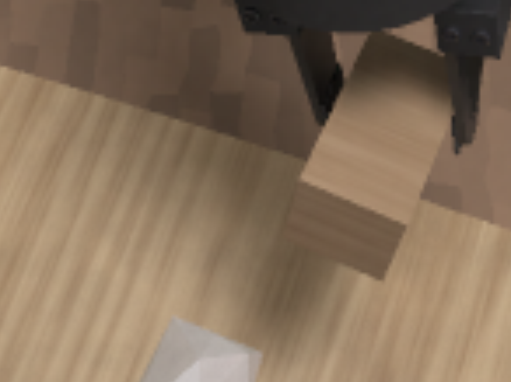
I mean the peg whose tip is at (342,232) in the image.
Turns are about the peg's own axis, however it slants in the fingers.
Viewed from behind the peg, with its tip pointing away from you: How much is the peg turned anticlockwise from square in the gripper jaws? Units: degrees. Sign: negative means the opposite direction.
20
